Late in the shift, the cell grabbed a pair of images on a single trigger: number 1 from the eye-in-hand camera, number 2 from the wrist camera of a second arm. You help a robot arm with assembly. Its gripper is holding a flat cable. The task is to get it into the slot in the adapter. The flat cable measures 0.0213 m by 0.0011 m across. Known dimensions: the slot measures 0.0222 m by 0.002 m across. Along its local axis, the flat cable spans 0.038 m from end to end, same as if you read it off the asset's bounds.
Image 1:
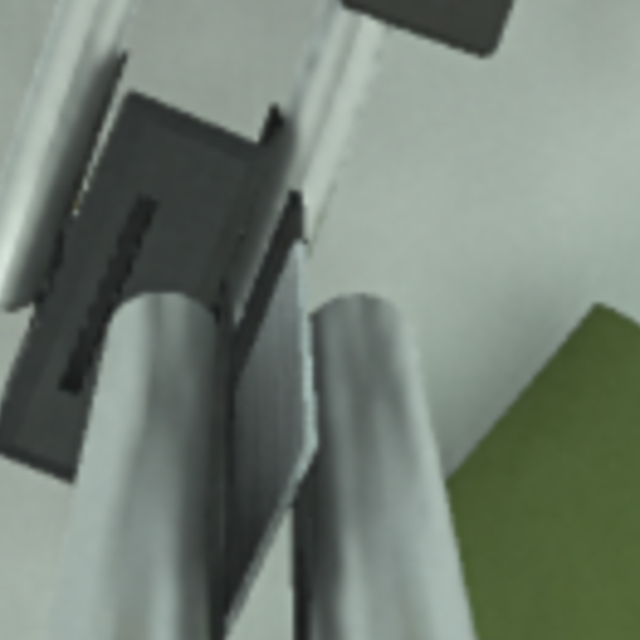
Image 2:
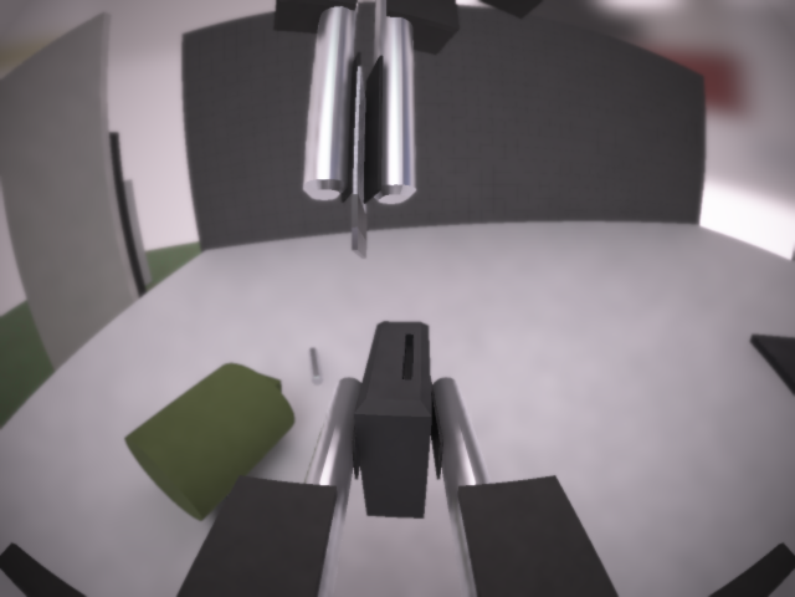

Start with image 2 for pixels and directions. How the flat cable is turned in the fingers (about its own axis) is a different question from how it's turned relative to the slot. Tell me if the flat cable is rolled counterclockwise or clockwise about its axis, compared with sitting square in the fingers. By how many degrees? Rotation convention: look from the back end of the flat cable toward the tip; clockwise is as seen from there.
19° clockwise
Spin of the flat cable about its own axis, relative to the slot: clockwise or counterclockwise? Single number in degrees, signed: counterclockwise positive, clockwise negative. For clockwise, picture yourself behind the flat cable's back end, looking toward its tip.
+5
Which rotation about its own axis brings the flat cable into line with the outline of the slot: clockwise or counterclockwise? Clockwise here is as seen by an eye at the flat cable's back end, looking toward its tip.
Clockwise
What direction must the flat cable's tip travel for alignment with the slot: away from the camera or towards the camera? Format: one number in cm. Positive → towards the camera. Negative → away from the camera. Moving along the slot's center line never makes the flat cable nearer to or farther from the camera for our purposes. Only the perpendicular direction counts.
-0.7
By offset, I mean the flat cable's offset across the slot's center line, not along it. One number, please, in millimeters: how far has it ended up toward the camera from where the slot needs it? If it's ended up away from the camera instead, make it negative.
+7 mm
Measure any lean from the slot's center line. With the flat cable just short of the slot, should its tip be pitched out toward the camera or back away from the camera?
Back away from the camera
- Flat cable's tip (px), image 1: [254, 299]
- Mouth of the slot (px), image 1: [107, 297]
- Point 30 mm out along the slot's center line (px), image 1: [110, 349]
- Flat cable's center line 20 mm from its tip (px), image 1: [252, 426]
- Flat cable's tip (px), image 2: [360, 255]
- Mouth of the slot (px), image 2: [408, 353]
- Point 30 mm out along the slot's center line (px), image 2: [409, 237]
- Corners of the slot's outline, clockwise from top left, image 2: [406, 333], [413, 333], [411, 379], [402, 378]
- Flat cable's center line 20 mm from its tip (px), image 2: [361, 162]
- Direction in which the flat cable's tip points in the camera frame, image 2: [0.00, 1.00, 0.04]
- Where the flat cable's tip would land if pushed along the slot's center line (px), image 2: [366, 370]
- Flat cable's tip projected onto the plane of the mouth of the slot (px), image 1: [222, 260]
